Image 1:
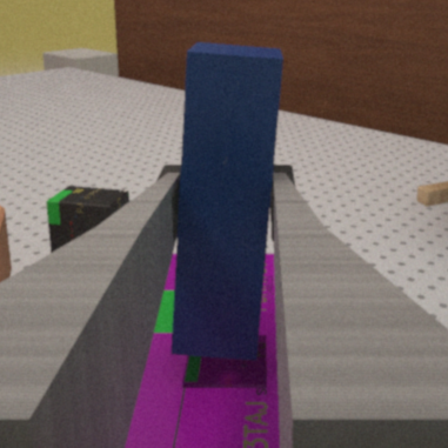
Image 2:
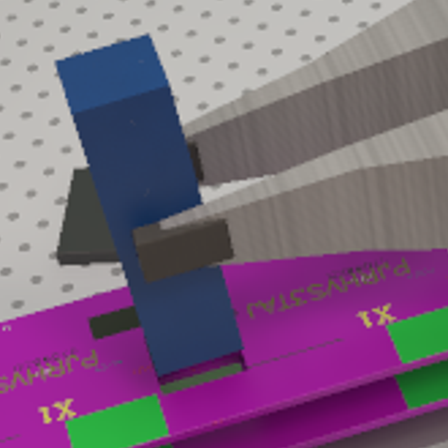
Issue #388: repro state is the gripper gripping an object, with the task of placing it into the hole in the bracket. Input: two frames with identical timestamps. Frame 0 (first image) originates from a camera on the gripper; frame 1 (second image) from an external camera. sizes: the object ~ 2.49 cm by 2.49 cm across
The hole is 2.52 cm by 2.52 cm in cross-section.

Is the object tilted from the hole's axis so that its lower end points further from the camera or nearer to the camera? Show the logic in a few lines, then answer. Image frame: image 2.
If it were straight, the object would be seen about 45° from end-on
It's seen about 50° from end-on
Its rear end leans 50 - 45 = 5° further from the camera, so its lower end points nearer to the camera
=> Nearer
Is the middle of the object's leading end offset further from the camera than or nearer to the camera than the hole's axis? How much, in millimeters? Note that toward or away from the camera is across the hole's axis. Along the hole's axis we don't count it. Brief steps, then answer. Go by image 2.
Image 2: lower end at (191, 334), hole at (195, 352)
Image 1: lower end at (217, 332), hole at (226, 359)
Let g be the gap along the axis, d the offset away from image 2's camera, and s the offset to the right in image 2
s ≈ 0.2 mm
In image 2 it looks 5.0 mm out along the axis: 0.7 g + 0.71 d = 5.0
In image 1 it looks -2.8 mm across the axis (right is positive): 0.99 d - 0.12 s = -2.8
Solving: g = 10.0 mm, d = -2.8 mm
=> Nearer, 2.8 mm
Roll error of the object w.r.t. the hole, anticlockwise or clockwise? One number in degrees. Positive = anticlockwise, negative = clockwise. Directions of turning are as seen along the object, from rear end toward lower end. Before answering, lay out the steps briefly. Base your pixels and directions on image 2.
Across its lower end, its midline runs from (148, 348) to (233, 321)
Matched to the hole, that would run from (148, 348) to (233, 321)
So it's rolled about 0°
=> 0
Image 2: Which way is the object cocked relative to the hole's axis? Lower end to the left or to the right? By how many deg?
Right, 2°
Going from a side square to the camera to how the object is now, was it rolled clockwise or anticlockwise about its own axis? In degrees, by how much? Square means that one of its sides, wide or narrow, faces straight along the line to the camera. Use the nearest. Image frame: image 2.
Anticlockwise, 1°
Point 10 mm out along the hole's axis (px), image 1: (226, 331)
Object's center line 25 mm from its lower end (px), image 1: (222, 258)
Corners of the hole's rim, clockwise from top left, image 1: (191, 335), (266, 335), (266, 388), (181, 388)
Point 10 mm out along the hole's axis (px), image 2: (188, 327)
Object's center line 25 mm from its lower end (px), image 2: (170, 266)
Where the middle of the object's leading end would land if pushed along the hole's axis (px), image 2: (197, 358)
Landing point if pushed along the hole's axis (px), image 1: (217, 359)
